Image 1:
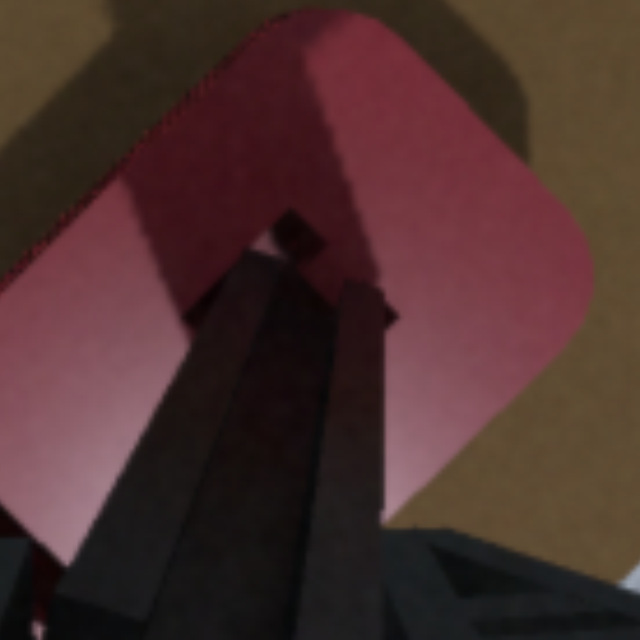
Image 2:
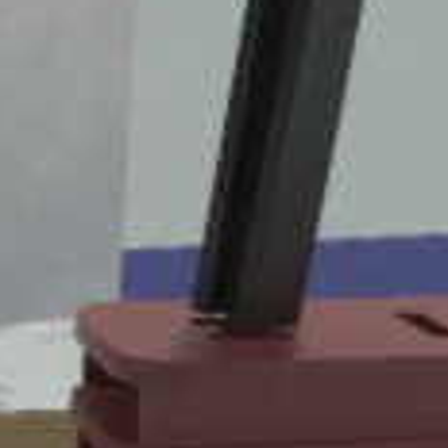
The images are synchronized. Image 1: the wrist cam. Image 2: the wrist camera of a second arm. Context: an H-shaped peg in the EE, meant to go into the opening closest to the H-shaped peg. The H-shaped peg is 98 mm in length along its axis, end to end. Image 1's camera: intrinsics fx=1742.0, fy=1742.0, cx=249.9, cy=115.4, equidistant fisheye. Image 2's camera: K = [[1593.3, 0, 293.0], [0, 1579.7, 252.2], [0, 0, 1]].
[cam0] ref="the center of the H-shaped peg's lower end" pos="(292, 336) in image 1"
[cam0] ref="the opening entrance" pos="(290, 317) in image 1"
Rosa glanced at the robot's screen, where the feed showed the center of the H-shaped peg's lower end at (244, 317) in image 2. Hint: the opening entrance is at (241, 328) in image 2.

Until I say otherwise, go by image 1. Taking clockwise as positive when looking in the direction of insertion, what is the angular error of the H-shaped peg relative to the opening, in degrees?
-28°

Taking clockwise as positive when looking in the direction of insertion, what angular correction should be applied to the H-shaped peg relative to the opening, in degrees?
28°

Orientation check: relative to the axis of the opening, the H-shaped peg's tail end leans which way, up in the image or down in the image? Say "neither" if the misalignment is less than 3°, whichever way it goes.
neither

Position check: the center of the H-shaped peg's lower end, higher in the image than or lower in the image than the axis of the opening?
Lower

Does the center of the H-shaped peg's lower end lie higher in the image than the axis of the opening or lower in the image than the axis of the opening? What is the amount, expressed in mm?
Lower, 2 mm
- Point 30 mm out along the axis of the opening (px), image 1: (313, 383)
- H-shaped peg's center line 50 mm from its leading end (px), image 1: (254, 479)
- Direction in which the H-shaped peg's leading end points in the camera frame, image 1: [0.08, -0.07, 0.99]
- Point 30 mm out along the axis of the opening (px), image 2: (253, 160)
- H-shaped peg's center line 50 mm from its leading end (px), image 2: (297, 40)
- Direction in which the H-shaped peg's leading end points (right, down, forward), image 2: [-0.19, 0.96, 0.22]
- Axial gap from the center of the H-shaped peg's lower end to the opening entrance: 2 mm
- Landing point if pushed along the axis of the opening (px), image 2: (243, 326)
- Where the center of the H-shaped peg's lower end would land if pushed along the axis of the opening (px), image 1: (291, 333)

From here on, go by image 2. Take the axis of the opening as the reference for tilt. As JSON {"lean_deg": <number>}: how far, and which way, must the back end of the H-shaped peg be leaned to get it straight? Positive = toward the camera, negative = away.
{"lean_deg": -2}
